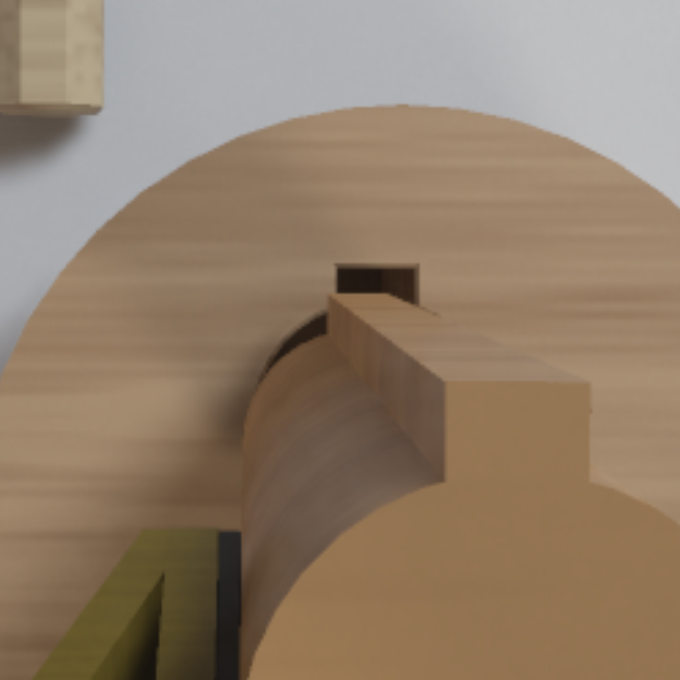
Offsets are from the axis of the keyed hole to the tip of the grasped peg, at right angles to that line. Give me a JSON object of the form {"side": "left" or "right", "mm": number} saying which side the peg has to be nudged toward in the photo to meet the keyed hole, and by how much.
{"side": "right", "mm": 2.5}
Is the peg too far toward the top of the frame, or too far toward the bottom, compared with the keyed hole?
Too far toward the bottom
